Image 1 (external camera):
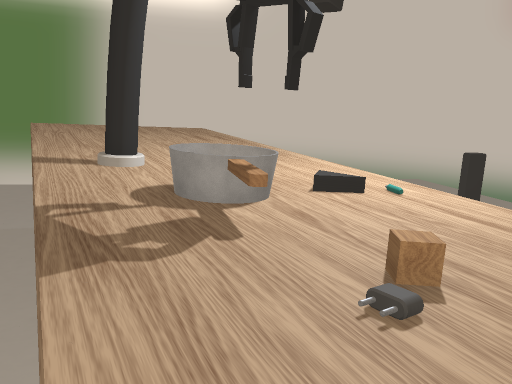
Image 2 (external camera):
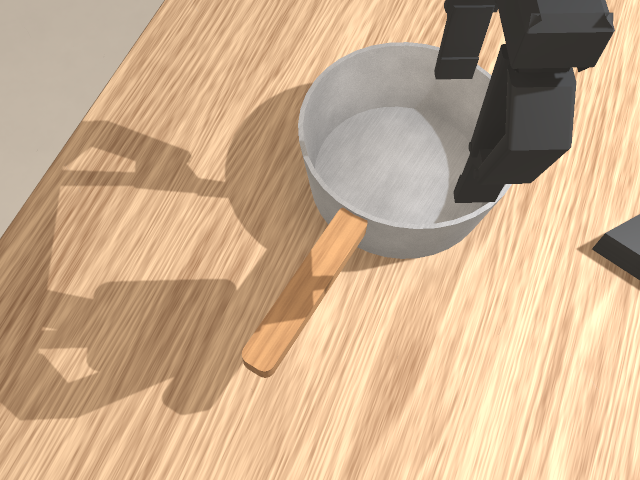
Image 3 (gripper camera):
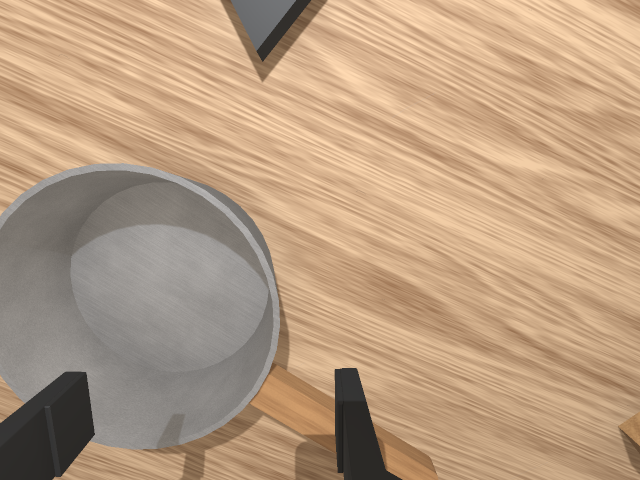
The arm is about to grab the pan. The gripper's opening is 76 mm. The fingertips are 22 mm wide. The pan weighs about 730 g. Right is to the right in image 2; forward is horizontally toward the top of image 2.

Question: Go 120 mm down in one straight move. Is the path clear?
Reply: Yes
